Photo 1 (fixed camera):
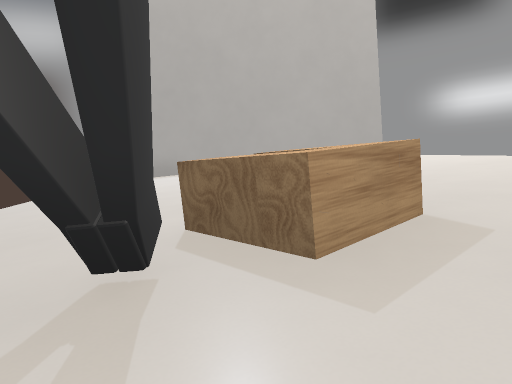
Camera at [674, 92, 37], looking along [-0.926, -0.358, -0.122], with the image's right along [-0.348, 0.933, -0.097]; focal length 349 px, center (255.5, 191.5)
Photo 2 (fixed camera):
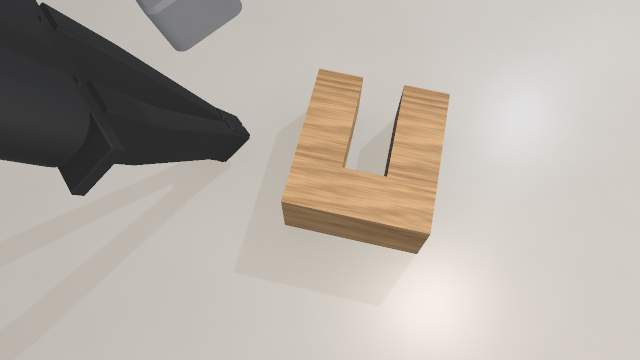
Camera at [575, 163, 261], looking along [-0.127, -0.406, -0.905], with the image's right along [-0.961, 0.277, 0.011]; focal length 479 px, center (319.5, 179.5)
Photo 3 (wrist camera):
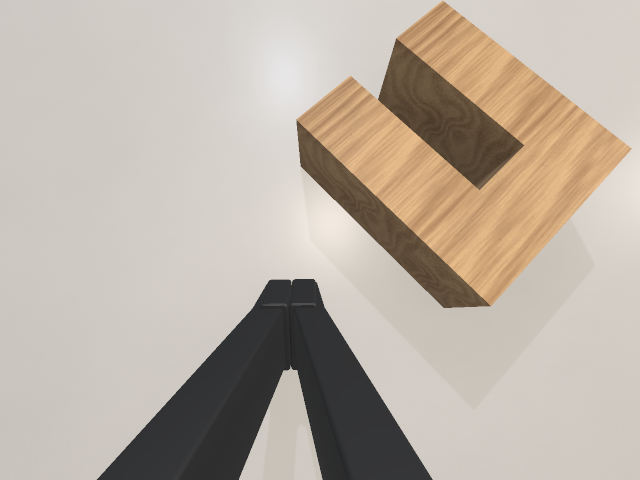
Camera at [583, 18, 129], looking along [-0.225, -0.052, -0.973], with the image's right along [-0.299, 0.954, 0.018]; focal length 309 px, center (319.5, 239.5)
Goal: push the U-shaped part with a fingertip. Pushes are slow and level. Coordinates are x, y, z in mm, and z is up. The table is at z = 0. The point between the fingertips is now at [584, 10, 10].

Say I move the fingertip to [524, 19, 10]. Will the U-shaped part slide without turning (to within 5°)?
No

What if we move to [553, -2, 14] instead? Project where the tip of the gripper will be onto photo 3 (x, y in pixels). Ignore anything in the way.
[289, 219]

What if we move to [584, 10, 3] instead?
[294, 308]
